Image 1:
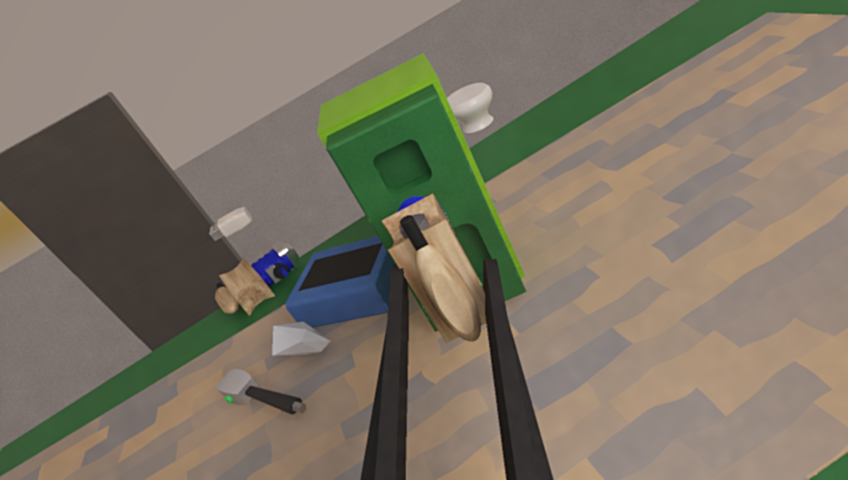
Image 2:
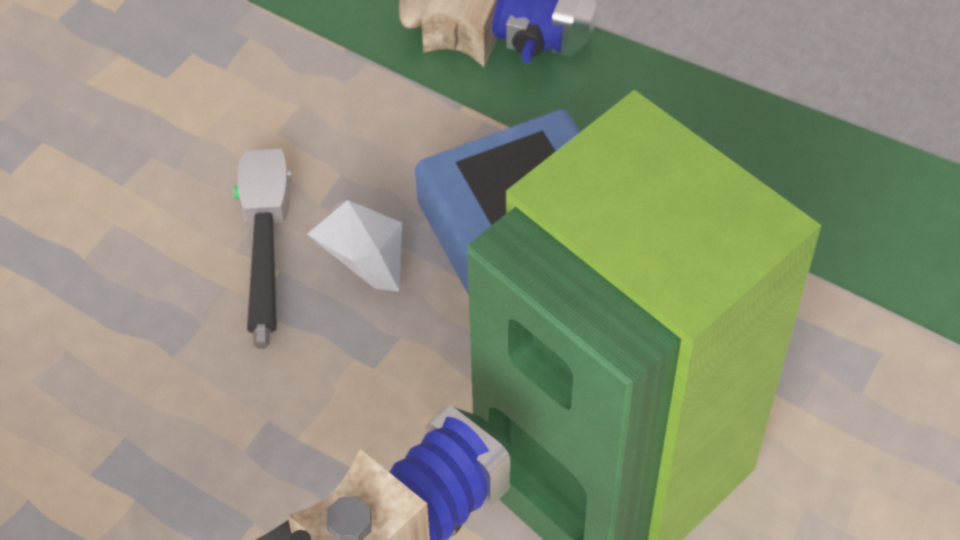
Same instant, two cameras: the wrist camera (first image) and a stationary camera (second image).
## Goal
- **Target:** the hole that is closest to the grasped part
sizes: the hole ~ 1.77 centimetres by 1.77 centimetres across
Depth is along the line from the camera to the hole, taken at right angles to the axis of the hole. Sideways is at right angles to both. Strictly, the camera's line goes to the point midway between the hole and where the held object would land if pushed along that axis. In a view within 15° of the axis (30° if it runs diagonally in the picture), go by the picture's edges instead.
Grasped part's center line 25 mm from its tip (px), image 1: (432,251)
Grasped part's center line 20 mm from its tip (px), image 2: (423,499)
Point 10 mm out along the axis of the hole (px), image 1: (405,179)
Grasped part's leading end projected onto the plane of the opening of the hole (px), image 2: (532,398)
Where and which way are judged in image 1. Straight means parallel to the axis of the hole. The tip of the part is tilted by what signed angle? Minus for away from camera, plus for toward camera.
-3°
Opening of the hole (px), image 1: (403,168)
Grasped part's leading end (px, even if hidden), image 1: (420,218)
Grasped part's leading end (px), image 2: (490,435)
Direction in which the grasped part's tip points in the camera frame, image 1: [-0.16, -0.45, 0.88]
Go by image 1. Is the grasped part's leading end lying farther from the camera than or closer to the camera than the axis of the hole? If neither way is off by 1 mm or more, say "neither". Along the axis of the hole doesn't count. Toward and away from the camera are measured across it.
Farther
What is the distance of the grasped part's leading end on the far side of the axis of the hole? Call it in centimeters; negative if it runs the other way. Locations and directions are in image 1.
+1.54
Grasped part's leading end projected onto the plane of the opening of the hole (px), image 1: (416,203)
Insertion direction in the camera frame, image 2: [0.72, -0.58, 0.39]
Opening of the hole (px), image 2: (539,364)
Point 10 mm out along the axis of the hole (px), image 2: (503,395)
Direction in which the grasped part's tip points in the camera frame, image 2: [0.67, -0.59, 0.44]
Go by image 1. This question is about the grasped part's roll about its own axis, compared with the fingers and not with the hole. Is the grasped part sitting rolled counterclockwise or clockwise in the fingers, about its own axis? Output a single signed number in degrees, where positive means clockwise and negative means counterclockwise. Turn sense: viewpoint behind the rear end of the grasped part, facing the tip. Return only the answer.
-23
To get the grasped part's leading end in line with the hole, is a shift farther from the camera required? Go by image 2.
No
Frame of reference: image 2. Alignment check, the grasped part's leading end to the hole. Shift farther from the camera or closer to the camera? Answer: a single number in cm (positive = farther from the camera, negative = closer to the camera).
-1.49
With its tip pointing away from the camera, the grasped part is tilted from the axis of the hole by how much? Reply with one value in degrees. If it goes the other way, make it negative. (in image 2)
+3
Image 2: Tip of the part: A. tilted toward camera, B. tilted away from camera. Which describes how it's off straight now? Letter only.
B
